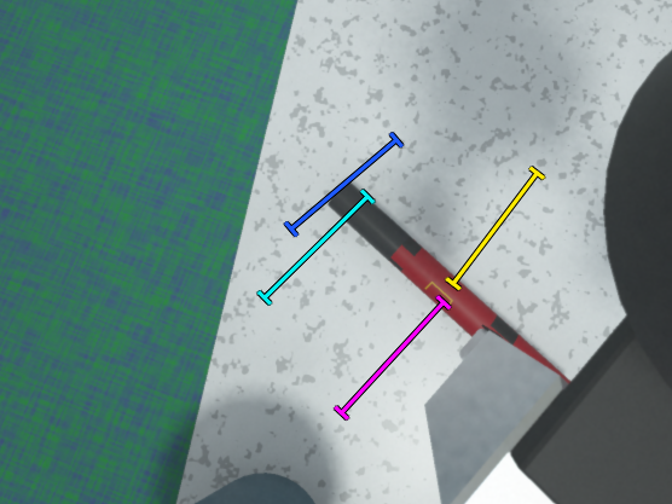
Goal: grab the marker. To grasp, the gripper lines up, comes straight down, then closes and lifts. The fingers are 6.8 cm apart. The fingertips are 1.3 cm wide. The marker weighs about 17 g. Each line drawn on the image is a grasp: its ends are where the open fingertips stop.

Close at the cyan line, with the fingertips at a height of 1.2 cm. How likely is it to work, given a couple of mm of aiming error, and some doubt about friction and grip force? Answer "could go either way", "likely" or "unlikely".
unlikely
